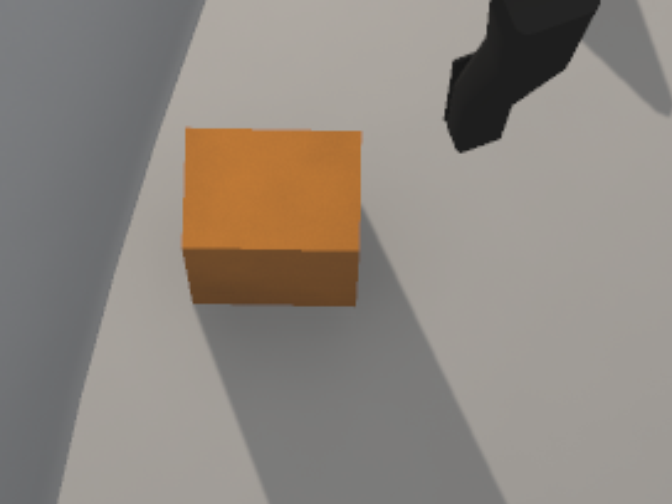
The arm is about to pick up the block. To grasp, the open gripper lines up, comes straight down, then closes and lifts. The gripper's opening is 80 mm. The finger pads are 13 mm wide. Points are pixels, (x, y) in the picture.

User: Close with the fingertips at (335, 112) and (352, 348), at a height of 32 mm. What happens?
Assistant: It's held firmly, and lifts cleanly.
